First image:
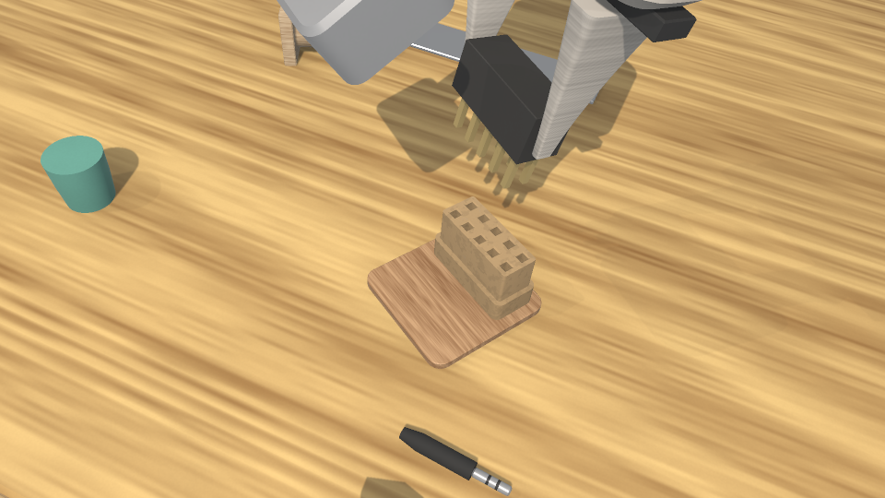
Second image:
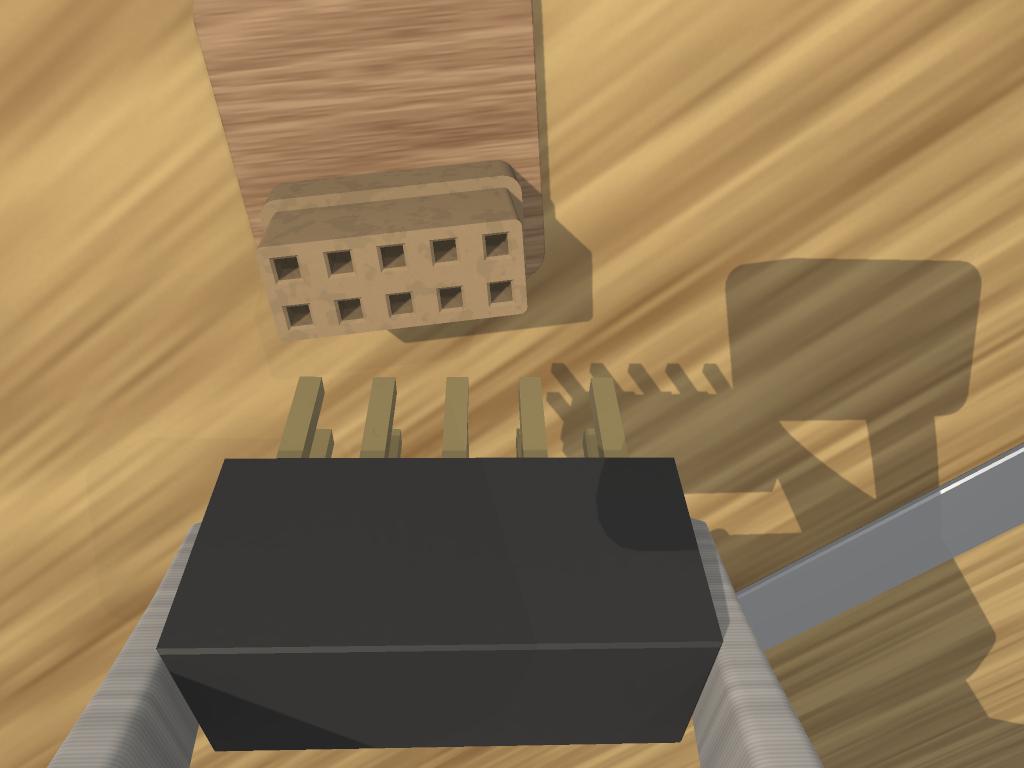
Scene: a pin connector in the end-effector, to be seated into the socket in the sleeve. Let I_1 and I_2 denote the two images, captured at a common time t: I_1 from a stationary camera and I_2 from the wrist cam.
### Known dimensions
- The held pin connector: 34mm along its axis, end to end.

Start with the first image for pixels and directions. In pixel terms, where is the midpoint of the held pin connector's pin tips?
(489, 152)
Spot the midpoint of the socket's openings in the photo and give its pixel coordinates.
(488, 234)
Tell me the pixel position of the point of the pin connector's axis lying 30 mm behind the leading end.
(517, 83)
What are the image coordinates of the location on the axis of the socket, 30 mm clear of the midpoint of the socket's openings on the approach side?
(498, 178)
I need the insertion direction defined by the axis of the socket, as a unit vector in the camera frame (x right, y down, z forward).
[-0.06, 0.64, 0.76]
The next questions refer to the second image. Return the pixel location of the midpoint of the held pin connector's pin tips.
(458, 411)
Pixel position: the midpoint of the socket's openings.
(397, 282)
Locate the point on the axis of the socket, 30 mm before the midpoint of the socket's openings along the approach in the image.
(392, 384)
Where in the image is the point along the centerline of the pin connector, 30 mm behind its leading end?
(449, 656)
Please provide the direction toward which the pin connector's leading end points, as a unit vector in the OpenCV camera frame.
[-0.03, -0.66, 0.75]
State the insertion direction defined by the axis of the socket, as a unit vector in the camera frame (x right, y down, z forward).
[-0.11, -0.53, 0.84]
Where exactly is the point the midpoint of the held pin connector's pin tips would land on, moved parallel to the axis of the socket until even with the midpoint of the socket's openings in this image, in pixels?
(446, 281)
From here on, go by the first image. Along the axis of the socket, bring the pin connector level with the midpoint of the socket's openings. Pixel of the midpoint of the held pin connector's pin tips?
(478, 221)
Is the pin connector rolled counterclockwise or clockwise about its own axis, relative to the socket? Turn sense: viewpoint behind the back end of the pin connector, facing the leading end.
Clockwise
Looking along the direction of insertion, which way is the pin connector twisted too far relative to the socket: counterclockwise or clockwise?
clockwise
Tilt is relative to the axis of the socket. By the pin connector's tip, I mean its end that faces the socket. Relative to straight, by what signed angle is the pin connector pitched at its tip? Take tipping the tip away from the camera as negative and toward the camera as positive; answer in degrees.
+2.3°
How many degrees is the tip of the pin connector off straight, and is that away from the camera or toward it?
2.3°, toward the camera
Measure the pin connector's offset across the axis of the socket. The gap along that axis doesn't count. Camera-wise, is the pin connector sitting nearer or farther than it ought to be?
farther
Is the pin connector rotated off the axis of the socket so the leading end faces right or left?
Left
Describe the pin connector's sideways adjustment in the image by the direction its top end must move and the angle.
Left, 9.9°
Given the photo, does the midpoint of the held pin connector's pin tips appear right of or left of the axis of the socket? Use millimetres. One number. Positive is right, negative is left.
-4.7
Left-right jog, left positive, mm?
-4.7 mm
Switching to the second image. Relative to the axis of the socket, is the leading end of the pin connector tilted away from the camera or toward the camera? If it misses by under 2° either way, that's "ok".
Toward
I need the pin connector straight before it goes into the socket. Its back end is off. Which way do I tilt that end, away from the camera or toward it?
Toward the camera.
